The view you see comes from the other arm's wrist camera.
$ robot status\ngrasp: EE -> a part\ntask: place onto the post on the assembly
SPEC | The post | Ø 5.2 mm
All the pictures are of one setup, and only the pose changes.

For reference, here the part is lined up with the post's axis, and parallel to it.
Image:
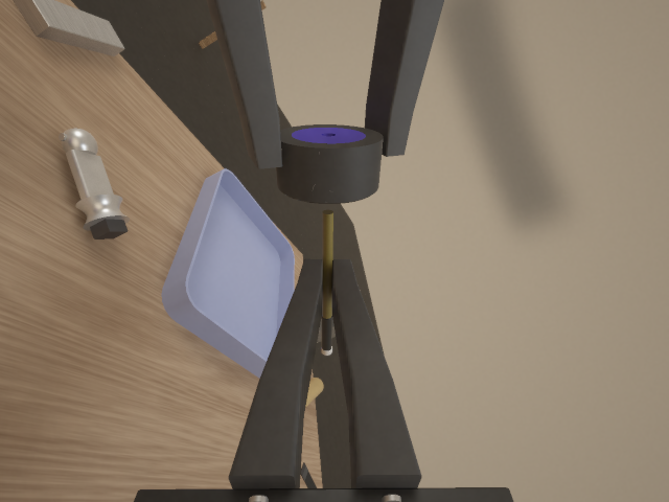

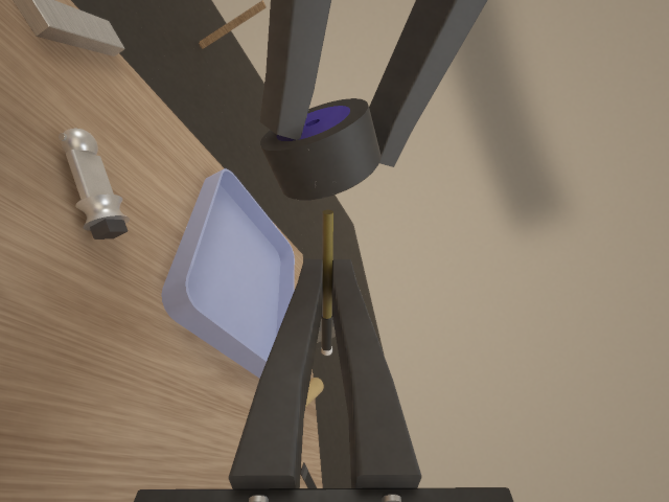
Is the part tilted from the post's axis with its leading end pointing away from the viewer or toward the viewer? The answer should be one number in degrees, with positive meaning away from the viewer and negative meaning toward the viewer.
+7
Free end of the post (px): [327, 212]
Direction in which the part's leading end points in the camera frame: [0.31, 0.74, 0.59]

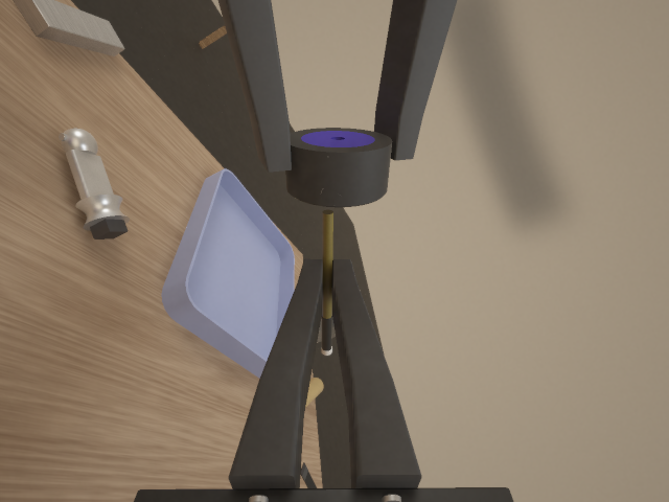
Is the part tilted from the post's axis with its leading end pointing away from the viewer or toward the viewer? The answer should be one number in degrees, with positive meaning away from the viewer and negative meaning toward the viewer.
0
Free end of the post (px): [327, 212]
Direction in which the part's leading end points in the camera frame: [-0.02, 0.86, 0.51]

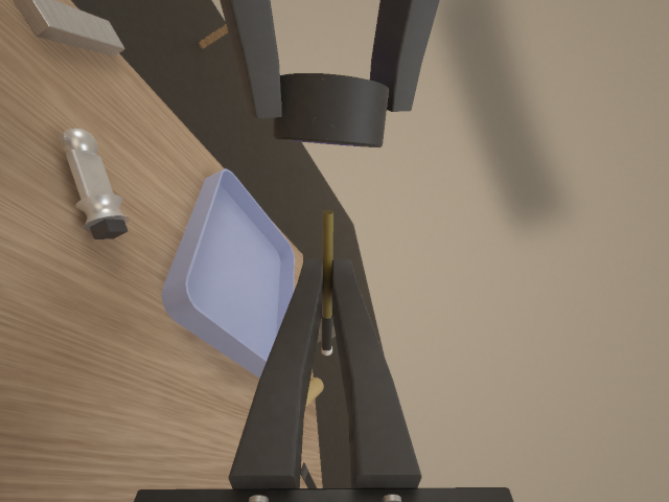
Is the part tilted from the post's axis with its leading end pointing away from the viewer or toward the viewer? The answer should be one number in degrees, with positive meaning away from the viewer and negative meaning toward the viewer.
-14
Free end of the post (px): [327, 212]
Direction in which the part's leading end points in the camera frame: [-0.08, 0.95, 0.29]

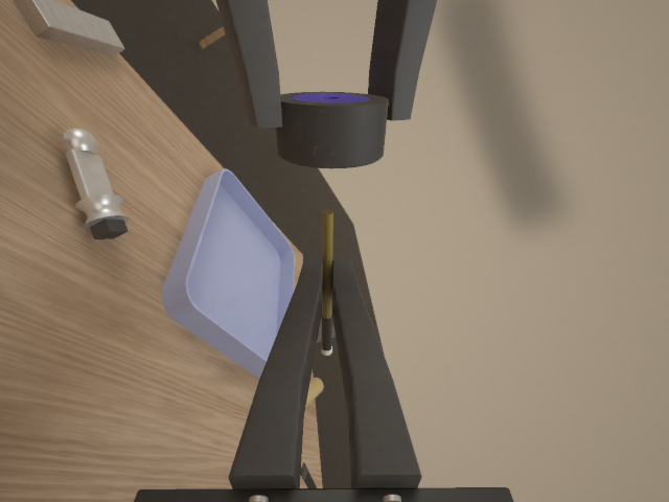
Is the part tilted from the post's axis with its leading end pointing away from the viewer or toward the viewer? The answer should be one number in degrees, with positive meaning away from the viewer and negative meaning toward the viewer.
0
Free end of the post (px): [327, 212]
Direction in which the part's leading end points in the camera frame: [-0.02, 0.86, 0.51]

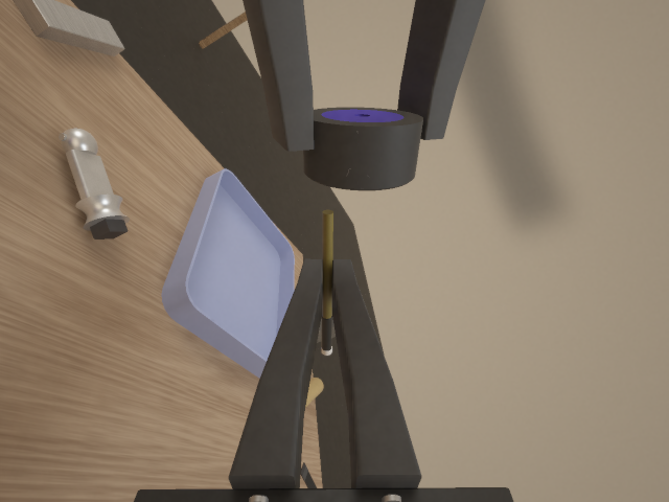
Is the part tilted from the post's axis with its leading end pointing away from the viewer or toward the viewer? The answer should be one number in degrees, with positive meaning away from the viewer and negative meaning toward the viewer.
-1
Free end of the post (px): [327, 212]
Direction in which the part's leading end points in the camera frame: [-0.02, 0.86, 0.50]
